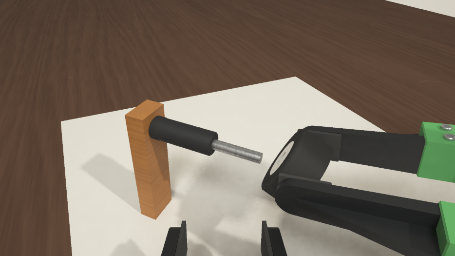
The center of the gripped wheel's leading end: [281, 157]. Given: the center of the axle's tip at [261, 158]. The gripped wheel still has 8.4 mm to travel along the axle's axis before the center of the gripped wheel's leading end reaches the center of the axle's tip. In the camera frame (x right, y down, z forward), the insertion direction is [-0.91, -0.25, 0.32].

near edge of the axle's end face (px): [260, 158]
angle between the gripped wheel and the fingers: 33 degrees
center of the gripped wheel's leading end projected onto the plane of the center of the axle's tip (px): [263, 152]
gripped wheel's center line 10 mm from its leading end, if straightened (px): [303, 164]
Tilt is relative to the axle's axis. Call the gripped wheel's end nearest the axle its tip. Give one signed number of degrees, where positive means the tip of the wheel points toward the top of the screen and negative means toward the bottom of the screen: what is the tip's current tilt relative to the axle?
18
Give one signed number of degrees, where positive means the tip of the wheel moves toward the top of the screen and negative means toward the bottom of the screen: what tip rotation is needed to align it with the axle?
-18
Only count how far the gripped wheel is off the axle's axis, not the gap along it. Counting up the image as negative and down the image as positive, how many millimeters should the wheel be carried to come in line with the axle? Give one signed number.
+2.9 mm
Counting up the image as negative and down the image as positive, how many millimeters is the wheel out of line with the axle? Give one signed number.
-2.9 mm
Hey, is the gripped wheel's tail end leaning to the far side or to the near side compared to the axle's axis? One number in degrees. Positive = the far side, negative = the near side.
16
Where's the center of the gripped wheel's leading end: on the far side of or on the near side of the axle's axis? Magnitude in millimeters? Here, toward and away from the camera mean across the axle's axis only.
Hard to tell from this view: probably between 1.0 mm to the near side and 11.0 mm to the far side. I'd look again from closer, or from another side.
